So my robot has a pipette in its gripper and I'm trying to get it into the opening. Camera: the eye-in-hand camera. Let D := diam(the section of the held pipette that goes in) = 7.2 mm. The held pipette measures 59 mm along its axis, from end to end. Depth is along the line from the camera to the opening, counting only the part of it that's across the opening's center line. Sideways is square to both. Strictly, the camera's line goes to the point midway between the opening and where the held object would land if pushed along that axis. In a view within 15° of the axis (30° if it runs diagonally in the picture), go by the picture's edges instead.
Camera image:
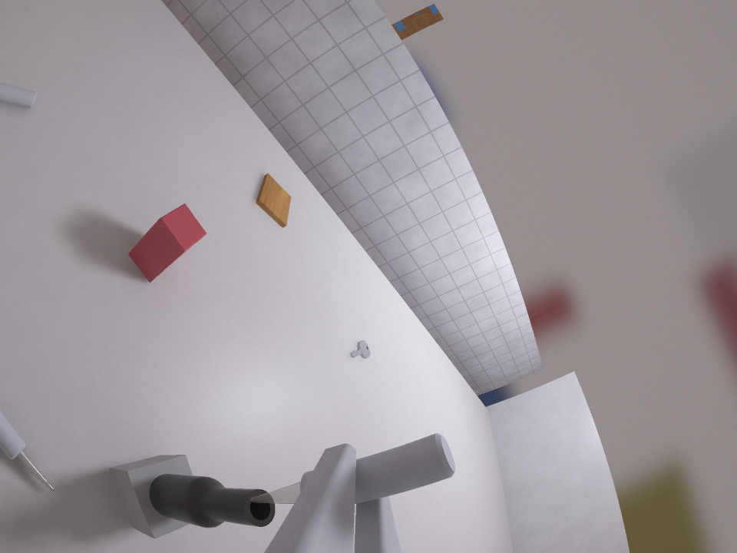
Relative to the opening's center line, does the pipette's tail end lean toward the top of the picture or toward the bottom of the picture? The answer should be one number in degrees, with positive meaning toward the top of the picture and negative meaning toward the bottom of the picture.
7
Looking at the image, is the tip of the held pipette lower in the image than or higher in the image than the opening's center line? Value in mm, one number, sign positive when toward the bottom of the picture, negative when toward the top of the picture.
-2.5
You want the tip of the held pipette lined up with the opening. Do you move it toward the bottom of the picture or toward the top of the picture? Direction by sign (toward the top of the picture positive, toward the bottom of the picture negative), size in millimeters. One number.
-2.5
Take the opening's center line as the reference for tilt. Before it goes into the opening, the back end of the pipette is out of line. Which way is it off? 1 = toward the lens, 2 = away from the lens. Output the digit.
2
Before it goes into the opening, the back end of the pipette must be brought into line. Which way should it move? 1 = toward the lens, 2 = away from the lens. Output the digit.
1
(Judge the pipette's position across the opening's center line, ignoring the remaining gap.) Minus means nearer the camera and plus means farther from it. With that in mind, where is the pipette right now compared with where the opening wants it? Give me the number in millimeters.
-4.5 mm
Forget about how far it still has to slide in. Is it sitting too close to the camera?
Yes
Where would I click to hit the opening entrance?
(260, 508)
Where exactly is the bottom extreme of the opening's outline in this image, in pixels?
(260, 520)
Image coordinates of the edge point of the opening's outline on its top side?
(260, 495)
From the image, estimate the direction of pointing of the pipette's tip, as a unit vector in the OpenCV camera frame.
[-0.88, 0.44, 0.18]
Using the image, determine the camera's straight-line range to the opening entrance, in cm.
10.9 cm
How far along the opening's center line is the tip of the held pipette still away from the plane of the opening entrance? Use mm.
1.5 mm
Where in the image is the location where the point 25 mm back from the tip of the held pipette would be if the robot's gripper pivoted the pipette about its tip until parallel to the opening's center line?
(316, 500)
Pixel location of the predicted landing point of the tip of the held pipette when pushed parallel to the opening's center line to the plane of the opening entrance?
(249, 499)
